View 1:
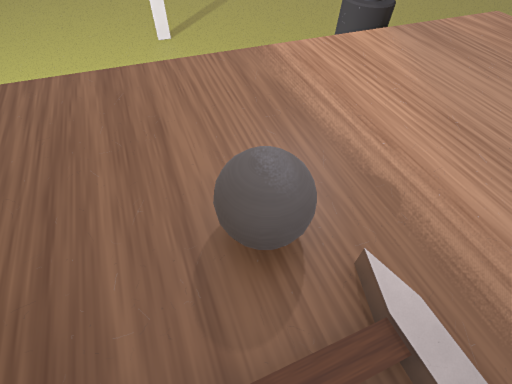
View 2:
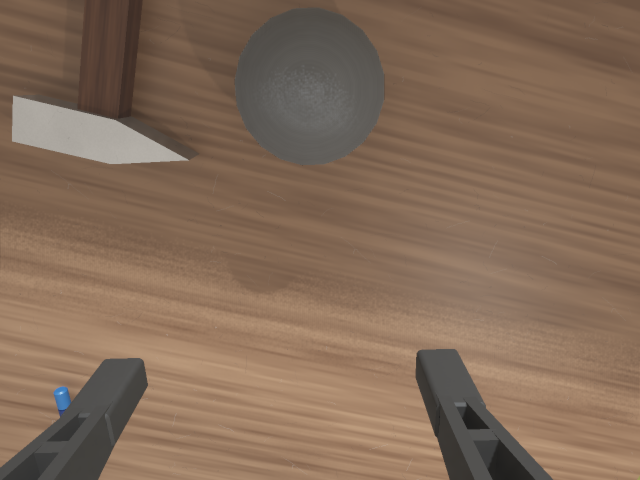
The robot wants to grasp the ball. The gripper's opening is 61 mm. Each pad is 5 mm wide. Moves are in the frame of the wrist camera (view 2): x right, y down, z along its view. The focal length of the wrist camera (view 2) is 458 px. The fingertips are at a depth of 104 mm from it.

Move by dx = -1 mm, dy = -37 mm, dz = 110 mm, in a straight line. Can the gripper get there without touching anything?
Yes
